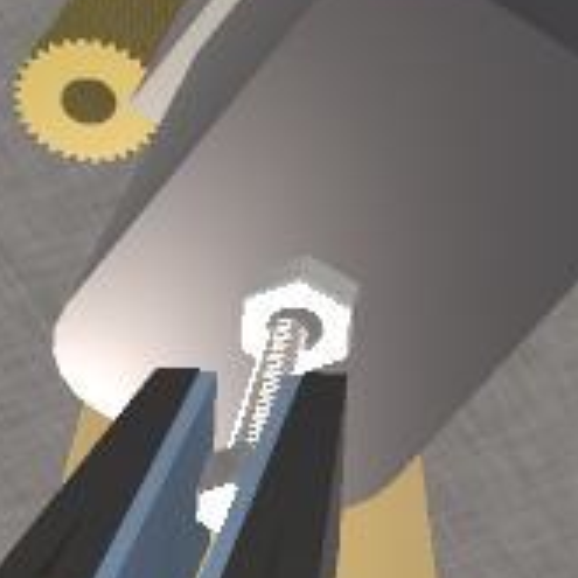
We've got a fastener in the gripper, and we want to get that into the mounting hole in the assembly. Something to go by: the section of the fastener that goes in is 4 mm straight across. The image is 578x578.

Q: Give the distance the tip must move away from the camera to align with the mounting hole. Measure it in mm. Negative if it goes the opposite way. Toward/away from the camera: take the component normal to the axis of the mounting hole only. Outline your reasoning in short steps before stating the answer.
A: Tip at (288, 330), mounting hole at (295, 329)
Gap along the axis ≈ 1.1 mm
Pushed straight in, it lands at (291, 321)
Its miss has a component of 7.2 px towards the camera
Scale that way ≈ 7.58 px/mm
Offset = 7.2 / 7.58 = 0.9 mm
=> 0.9

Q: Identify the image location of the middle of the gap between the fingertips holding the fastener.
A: (247, 458)

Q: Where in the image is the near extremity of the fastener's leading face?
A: (292, 316)

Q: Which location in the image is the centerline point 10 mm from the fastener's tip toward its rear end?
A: (258, 421)

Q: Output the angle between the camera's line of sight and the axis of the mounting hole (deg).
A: 49

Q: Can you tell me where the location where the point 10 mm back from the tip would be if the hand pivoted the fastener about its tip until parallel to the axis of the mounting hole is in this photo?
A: (258, 421)

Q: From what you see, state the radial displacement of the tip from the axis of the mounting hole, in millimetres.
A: 1.2
